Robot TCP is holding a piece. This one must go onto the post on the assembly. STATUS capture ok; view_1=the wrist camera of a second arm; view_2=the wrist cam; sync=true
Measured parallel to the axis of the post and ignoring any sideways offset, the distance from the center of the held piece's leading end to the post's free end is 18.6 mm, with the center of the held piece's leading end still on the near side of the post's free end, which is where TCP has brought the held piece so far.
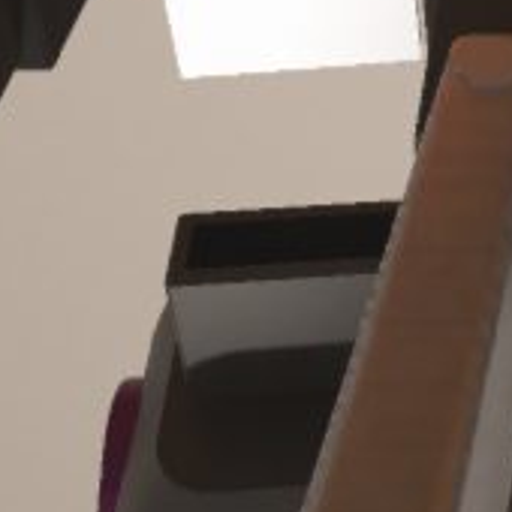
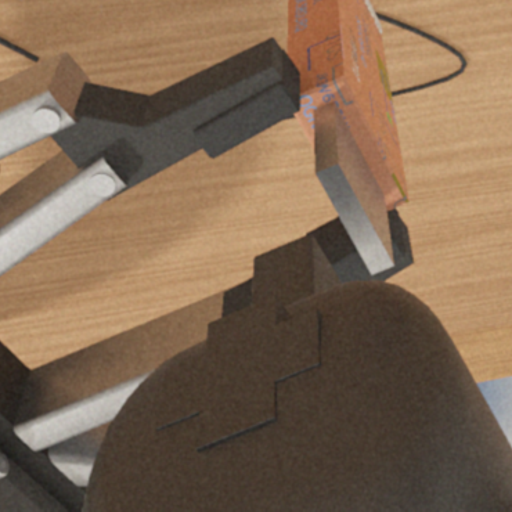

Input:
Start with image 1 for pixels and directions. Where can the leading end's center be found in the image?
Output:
[313, 238]
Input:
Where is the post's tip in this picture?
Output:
[304, 54]
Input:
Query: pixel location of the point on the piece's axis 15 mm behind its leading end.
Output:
[326, 336]
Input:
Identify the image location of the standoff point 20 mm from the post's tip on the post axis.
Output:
[326, 198]
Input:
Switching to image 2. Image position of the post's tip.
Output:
[355, 220]
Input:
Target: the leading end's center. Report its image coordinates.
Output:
[323, 310]
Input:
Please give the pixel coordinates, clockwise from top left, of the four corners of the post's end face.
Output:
[314, 173], [338, 163], [394, 265], [371, 274]
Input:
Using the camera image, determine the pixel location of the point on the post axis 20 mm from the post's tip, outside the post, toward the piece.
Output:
[362, 297]
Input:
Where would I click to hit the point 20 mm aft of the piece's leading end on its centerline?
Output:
[327, 407]
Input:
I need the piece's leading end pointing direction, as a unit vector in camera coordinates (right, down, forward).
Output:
[-0.11, -0.48, 0.87]
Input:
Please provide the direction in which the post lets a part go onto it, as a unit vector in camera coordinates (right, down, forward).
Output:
[-0.10, -0.47, 0.88]
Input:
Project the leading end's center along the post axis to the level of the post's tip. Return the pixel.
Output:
[321, 239]
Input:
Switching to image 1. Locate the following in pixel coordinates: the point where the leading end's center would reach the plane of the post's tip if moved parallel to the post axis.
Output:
[290, 101]
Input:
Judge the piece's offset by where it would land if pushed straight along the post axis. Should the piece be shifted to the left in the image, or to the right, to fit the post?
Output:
It should be shifted to the right.
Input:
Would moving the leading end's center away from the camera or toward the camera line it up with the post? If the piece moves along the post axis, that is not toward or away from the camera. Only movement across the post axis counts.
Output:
away
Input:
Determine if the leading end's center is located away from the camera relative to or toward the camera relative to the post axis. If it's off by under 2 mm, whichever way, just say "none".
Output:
toward
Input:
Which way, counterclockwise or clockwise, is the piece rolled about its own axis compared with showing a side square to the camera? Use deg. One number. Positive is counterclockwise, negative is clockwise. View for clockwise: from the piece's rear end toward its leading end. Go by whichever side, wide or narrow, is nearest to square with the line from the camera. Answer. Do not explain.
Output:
10.1
